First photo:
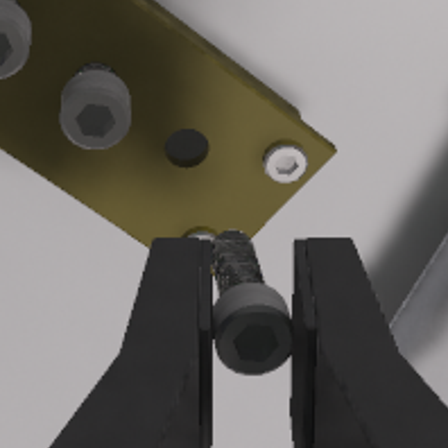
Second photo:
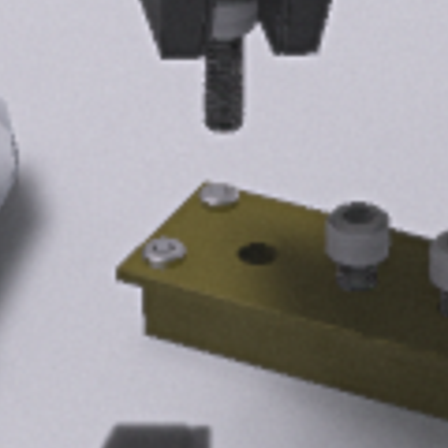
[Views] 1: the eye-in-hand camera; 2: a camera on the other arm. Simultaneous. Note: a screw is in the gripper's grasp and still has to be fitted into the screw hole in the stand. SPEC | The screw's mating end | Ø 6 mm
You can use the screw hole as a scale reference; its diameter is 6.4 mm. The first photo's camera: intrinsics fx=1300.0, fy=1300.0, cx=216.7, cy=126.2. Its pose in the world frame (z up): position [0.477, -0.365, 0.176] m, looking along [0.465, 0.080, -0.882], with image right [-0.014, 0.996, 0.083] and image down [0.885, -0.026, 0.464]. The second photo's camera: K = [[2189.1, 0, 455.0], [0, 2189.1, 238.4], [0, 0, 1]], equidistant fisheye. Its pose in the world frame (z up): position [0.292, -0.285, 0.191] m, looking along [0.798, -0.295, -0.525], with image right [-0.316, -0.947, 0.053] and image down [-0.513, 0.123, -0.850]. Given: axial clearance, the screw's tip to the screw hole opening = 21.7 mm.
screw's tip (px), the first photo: (231, 249)
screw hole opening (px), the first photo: (186, 148)
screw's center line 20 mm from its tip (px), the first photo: (251, 326)
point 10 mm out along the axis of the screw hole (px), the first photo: (191, 183)
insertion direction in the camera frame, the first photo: [-0.08, -0.46, 0.88]
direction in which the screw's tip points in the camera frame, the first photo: [-0.11, -0.36, 0.93]
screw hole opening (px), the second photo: (257, 253)
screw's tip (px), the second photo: (224, 122)
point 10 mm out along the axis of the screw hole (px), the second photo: (257, 197)
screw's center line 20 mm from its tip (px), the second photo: (224, 9)
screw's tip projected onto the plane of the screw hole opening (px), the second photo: (224, 246)
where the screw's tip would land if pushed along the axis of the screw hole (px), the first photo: (217, 167)

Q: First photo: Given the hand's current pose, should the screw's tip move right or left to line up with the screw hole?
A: left

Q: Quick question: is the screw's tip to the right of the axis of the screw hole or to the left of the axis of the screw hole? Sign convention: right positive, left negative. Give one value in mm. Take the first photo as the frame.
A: 4.0

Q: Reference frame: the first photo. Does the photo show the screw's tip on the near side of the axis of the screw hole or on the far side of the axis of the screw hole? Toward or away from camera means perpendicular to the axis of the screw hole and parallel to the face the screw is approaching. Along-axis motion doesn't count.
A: far side

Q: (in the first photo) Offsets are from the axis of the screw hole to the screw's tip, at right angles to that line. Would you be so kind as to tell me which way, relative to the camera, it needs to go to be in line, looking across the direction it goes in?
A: Toward the camera

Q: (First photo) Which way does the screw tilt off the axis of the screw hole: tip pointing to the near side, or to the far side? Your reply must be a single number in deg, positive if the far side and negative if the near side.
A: 6

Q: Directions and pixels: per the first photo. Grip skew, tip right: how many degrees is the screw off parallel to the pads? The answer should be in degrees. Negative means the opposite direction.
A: -6

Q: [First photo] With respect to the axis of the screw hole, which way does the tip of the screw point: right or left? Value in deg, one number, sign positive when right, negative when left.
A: -2

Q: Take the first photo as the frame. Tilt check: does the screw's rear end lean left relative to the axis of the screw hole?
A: no
